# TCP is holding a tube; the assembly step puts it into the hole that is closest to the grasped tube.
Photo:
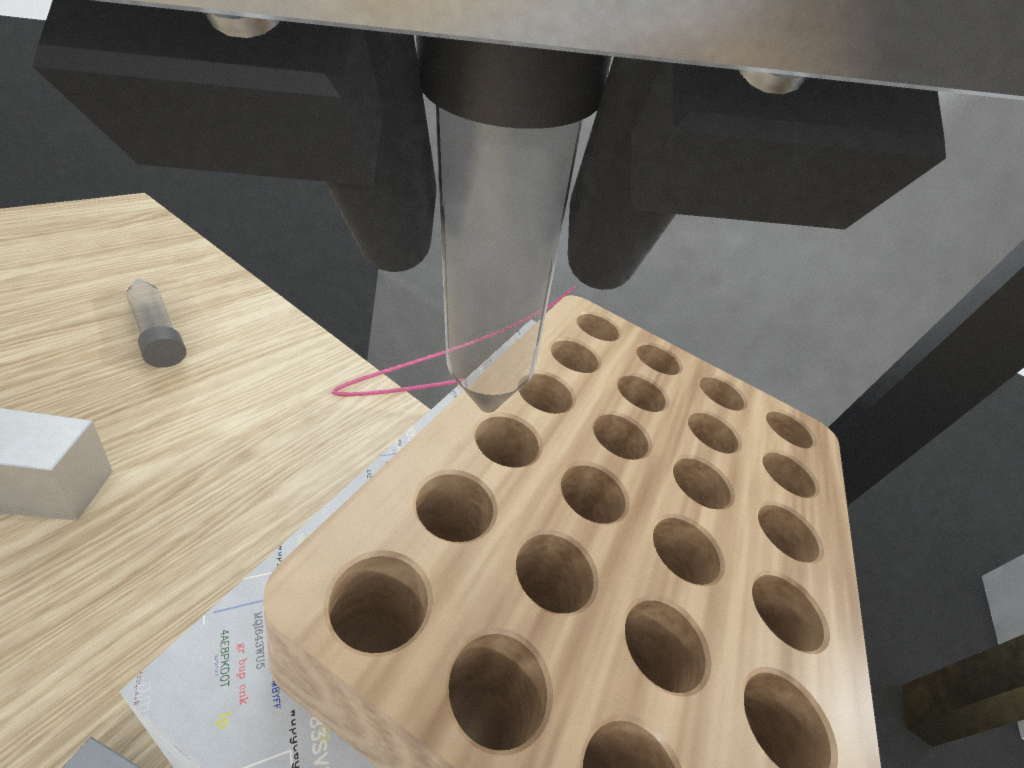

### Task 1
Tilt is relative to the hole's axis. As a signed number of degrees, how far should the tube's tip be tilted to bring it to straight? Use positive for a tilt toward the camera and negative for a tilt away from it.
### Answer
+14°
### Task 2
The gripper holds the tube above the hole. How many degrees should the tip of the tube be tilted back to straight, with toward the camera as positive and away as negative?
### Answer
+14°
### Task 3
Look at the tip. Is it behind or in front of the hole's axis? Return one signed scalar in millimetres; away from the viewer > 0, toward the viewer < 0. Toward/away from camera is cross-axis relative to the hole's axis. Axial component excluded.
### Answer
5.3
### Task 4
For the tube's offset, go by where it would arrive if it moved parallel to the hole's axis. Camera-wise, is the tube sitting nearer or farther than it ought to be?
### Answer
farther
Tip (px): (488, 404)
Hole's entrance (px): (456, 504)
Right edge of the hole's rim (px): (493, 517)
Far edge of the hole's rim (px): (466, 474)
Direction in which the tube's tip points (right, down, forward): [-0.08, 0.60, 0.79]
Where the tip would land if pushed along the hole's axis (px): (457, 489)
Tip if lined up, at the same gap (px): (487, 419)
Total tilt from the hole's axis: 17 deg
